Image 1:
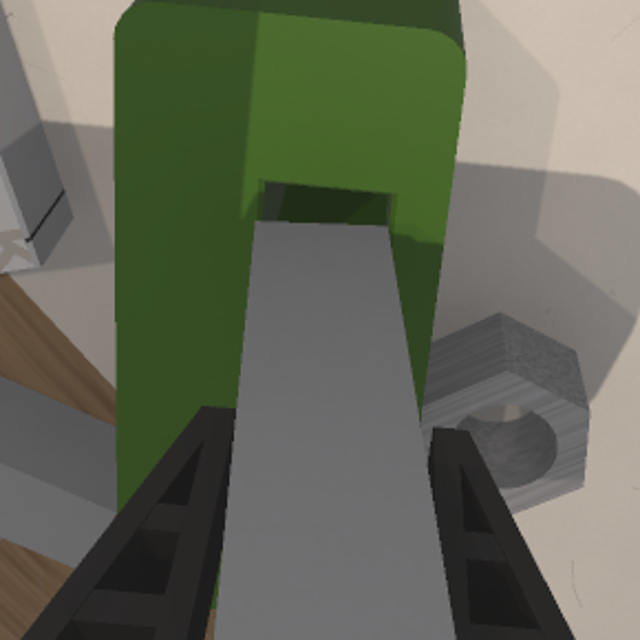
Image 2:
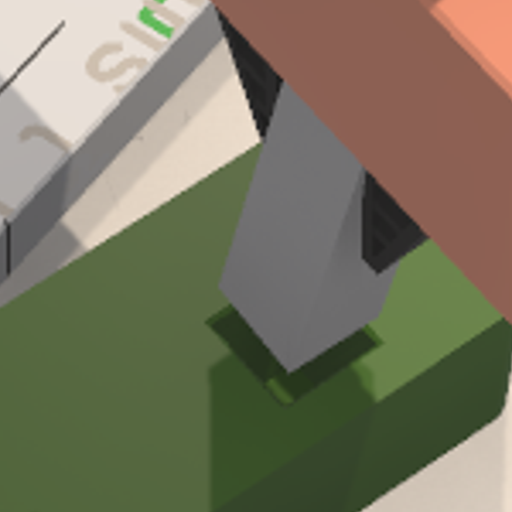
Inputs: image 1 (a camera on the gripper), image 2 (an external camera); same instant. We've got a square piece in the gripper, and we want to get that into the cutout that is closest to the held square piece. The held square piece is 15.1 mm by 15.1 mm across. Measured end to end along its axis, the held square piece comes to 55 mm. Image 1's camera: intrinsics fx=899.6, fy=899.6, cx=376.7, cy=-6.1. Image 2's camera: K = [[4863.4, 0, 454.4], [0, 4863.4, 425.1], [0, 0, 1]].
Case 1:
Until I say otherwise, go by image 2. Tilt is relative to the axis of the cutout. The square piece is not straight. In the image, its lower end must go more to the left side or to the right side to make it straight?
right

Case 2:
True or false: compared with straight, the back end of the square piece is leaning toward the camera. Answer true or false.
true

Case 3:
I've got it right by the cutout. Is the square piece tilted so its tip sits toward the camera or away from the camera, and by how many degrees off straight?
Tip away from the camera, 3°
